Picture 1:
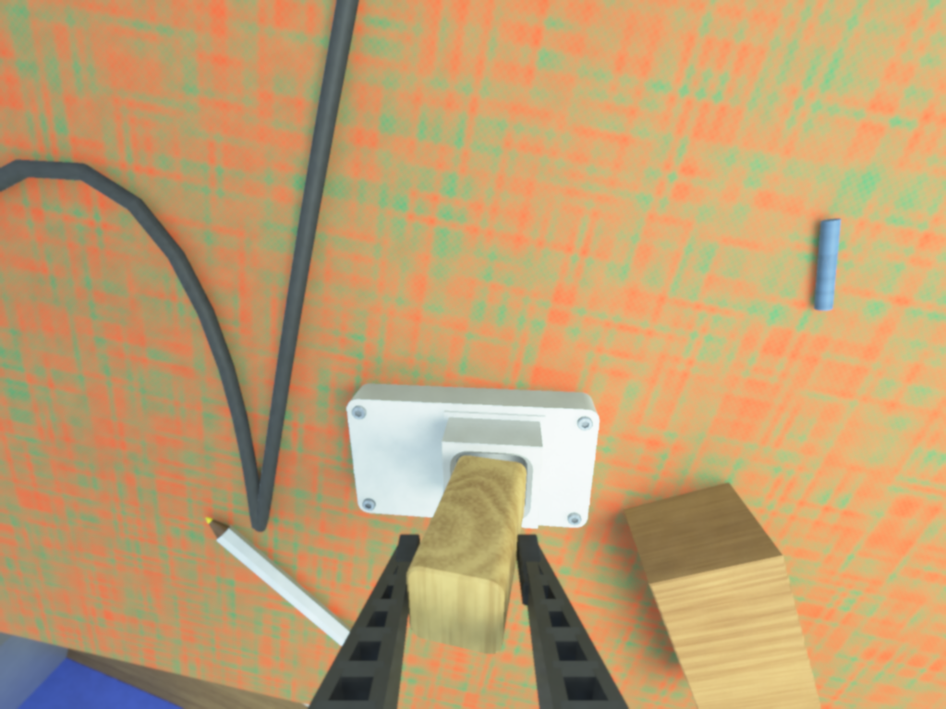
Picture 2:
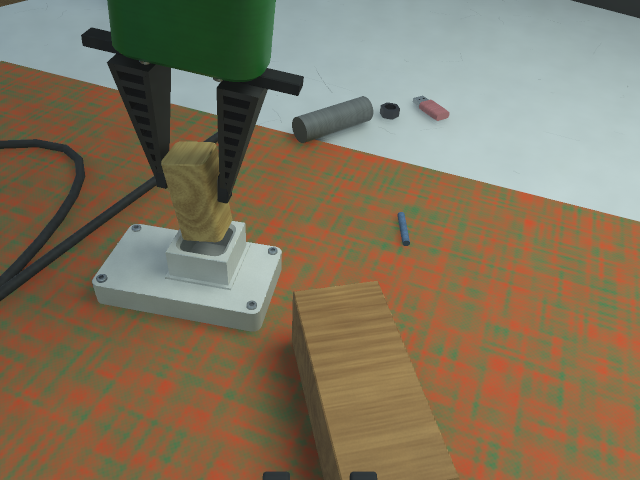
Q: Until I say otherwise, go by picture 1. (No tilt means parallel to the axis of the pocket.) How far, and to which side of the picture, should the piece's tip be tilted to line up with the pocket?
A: 7.5° to the left
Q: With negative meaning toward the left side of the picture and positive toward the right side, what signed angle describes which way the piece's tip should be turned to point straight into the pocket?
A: -7.5°
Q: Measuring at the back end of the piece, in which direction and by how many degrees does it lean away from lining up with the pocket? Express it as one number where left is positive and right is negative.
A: +7.5°
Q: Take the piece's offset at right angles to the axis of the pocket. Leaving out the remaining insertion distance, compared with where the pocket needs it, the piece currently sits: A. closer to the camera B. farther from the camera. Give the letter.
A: A
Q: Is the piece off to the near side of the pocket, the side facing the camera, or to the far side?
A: near
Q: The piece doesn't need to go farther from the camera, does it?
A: Yes, it does.
